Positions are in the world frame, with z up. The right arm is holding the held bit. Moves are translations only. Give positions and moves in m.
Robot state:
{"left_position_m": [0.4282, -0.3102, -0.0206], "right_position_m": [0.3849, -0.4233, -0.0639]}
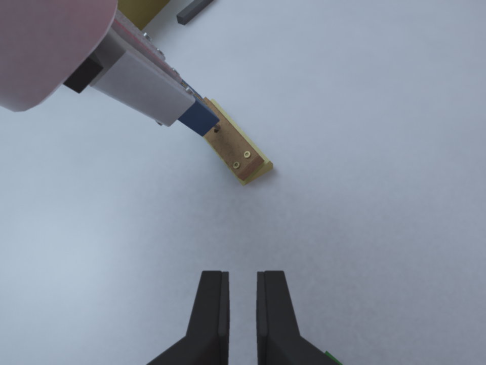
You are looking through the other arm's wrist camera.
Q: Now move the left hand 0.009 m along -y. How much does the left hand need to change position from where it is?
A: [0.0000, -0.0090, 0.0000]
